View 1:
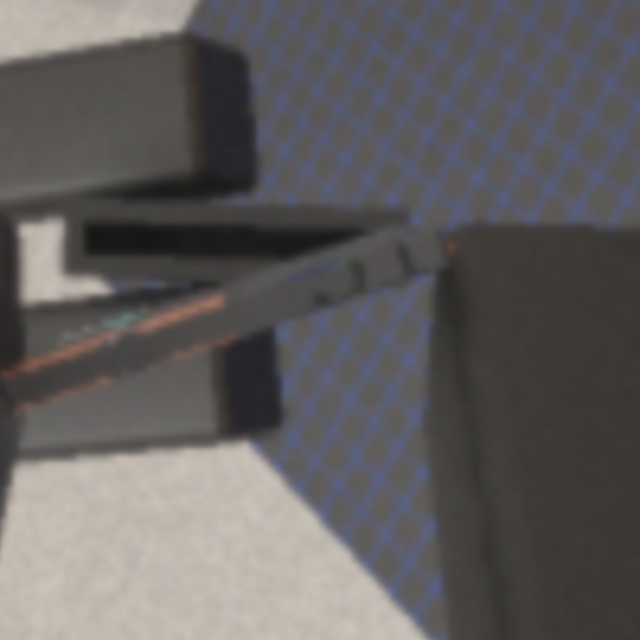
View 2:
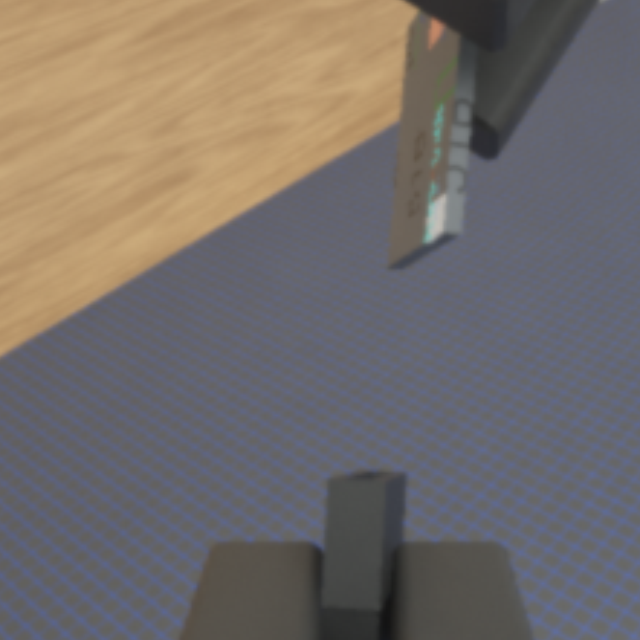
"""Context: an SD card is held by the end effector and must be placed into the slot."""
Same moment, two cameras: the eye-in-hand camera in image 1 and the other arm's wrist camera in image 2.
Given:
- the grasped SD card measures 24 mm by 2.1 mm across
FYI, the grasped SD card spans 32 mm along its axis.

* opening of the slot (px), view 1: (235, 242)
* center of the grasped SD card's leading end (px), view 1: (232, 297)
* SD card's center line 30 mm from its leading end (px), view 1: (228, 318)
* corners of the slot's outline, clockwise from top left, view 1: (84, 220), (387, 229), (386, 264), (83, 254)
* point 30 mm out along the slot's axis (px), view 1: (235, 229)
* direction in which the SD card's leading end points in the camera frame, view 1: [-0.01, 0.08, 1.00]
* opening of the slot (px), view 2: (372, 475)
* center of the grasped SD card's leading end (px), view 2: (420, 253)
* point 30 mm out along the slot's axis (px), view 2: (384, 228)
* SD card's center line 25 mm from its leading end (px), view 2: (438, 44)
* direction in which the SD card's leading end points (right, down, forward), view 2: [-0.08, 1.00, 0.04]
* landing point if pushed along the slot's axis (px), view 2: (408, 477)
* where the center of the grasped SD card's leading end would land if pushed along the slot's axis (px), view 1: (232, 297)
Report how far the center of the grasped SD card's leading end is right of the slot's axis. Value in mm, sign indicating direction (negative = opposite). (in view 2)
4
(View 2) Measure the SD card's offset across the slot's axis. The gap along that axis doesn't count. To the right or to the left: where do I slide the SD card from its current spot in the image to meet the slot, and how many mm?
To the left, 4 mm
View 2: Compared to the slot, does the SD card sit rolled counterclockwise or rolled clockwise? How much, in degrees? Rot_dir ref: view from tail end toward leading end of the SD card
counterclockwise, 20.3°
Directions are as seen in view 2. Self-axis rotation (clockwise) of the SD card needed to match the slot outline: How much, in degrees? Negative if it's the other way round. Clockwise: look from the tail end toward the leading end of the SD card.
20.3
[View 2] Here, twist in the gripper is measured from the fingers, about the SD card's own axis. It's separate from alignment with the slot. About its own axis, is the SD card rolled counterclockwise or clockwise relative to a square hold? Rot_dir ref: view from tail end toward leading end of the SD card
counterclockwise
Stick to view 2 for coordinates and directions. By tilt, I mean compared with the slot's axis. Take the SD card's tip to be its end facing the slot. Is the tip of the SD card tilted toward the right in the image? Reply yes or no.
no
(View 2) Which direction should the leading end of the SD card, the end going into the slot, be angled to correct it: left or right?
right
